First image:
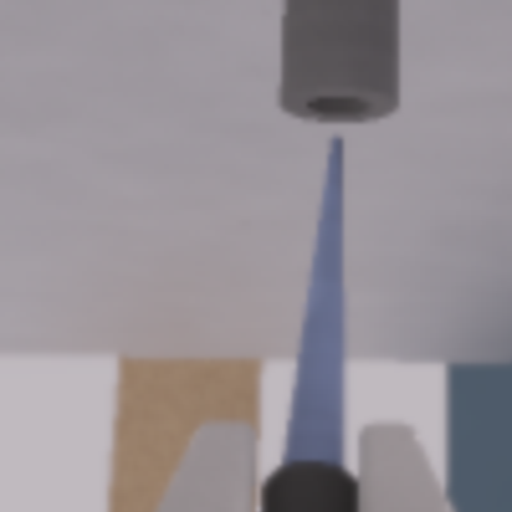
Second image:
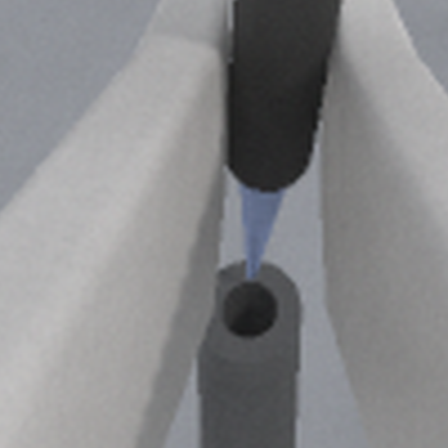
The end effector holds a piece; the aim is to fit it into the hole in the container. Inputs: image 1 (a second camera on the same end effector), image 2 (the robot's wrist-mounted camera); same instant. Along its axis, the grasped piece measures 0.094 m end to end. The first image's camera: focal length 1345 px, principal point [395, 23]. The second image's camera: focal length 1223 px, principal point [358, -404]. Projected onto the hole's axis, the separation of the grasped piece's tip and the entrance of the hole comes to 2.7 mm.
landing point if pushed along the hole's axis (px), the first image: [337, 113]
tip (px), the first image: [336, 138]
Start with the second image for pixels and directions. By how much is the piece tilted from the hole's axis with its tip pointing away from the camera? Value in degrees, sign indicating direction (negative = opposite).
15
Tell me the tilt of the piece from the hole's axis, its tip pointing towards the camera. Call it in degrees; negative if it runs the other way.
-15
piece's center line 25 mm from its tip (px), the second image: [263, 185]
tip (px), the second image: [251, 273]
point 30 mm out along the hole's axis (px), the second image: [252, 130]
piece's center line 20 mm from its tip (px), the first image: [323, 325]
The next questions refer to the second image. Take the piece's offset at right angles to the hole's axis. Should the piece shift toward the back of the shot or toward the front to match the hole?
Toward the front
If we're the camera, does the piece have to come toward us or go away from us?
toward us
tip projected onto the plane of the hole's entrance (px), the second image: [251, 288]
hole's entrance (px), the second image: [249, 309]
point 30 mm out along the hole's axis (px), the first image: [332, 418]
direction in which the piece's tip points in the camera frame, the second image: [-0.11, 0.73, 0.68]
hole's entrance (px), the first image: [339, 106]
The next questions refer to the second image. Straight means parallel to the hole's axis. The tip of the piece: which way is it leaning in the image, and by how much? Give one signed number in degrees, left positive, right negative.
2°
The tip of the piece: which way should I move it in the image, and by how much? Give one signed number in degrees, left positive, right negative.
-2°
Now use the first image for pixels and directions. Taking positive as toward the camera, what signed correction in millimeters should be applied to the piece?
+2.5 mm
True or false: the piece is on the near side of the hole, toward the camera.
False
